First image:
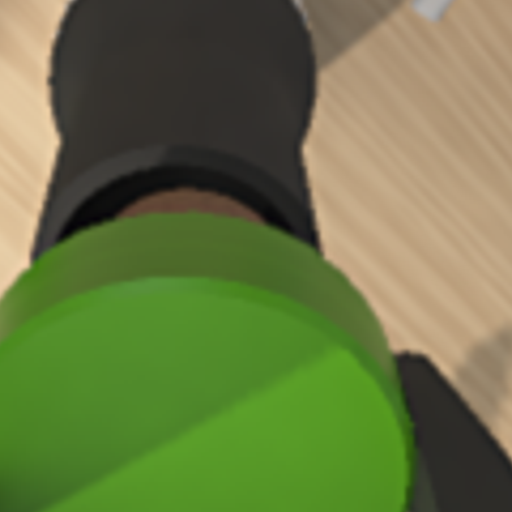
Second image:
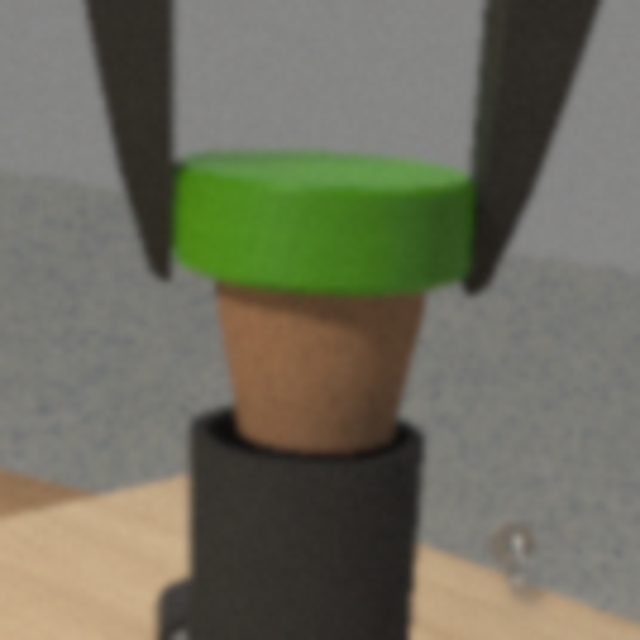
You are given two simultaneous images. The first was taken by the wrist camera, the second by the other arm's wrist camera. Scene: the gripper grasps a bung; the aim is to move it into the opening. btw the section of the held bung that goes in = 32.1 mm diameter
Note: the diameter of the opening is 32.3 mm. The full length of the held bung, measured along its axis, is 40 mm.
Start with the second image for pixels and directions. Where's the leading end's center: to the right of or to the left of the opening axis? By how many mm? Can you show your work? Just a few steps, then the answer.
Leading end at [316, 429], opening at [308, 431]
Gap along the axis ≈ 0.3 mm
Pushed straight in, it lands at [316, 430]
Its miss has a component of 8.3 px to the right
Scale that way ≈ 6.3 px/mm
Offset = 8.3 / 6.3 = 1.3 mm
Answer: 1.3 mm right
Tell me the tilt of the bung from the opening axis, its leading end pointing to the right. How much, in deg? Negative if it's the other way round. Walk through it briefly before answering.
Leading end at [316, 429]
30 mm back along its center line: [323, 237]
If it were straight, that would be at [325, 237]
The difference has a component of 1.9 px to the left
At about 6.61 px/mm, that's 1.9 / 6.61 = 0.3 mm
Its back end leans asin(0.3 / 30) = 1° that way, so its leading end points to the right
Answer: 1
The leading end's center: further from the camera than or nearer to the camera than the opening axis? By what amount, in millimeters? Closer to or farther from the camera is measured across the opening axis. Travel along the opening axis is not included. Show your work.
The second image: leading end at [316, 429], opening at [308, 431]
The first image: leading end at [188, 278], opening at [177, 281]
Let g be the gap along the axis, d the offset away from the second image's camera, and s the offset to the right in the second image
s ≈ 1.3 mm
In the second image it looks 0.4 mm out along the axis: 0.96 g + 0.27 d = 0.4
In the first image it looks -0.4 mm out along the axis: 0.5 g - 0.87 d + 0.02 s = -0.4
Solving: g = 0.2 mm, d = 0.6 mm
Answer: 0.6 mm further
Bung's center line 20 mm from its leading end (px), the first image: [185, 368]
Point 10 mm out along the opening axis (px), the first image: [176, 323]
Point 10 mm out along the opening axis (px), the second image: [311, 369]
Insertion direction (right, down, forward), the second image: [-0.07, 0.92, 0.39]
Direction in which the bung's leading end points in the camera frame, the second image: [-0.07, 0.92, 0.39]
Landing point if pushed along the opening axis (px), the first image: [188, 277]
